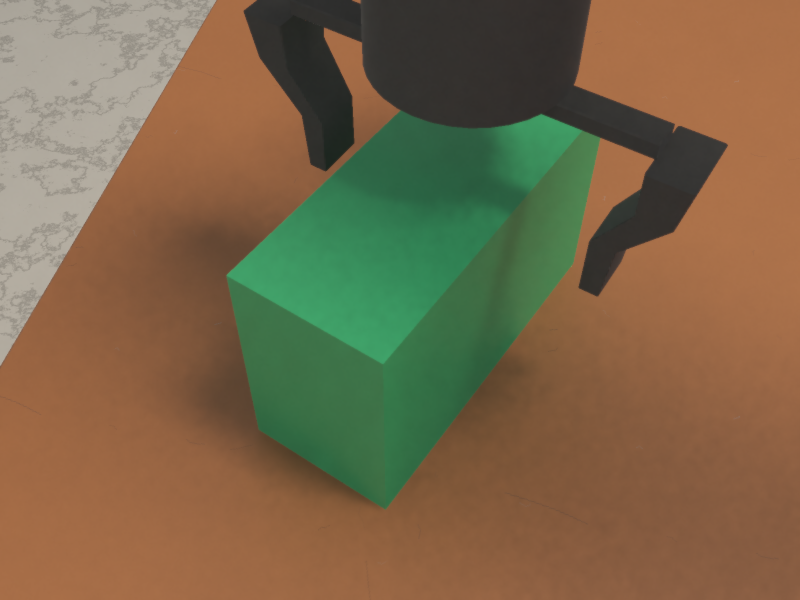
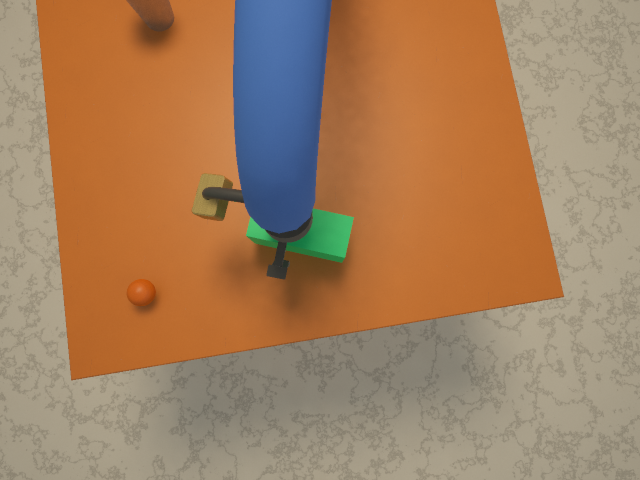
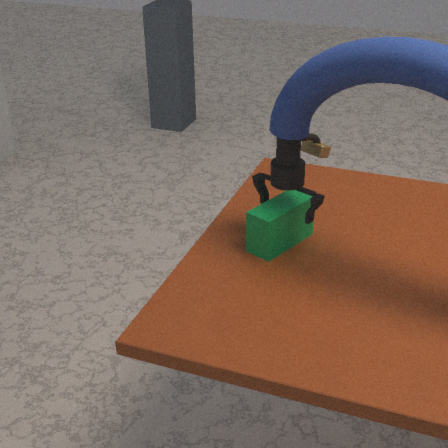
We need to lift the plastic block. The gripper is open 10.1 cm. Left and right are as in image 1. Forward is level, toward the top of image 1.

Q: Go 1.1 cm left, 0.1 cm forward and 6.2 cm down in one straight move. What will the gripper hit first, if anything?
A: The plastic block
